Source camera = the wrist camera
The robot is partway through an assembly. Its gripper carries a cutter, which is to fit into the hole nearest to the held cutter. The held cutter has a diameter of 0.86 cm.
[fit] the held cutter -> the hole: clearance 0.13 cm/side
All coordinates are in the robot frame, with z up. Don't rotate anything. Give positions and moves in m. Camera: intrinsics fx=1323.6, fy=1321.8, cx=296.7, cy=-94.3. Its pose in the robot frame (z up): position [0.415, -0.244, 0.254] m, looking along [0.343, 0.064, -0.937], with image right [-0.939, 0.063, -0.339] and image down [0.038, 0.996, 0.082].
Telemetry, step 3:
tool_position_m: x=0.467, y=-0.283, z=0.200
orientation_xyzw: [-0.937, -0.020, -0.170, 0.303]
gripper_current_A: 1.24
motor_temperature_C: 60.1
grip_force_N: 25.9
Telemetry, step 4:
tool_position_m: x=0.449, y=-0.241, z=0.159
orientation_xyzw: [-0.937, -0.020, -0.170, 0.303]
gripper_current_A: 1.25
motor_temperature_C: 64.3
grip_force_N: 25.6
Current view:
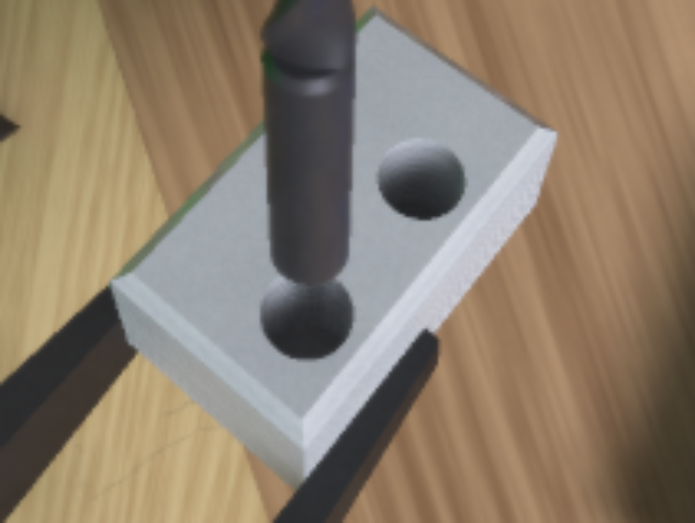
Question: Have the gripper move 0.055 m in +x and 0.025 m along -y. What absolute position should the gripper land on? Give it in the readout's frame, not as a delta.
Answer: x=0.504, y=-0.266, z=0.159
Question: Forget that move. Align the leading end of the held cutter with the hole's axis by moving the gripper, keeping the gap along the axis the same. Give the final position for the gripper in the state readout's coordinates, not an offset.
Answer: x=0.449, y=-0.241, z=0.159
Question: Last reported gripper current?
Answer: 1.25 A
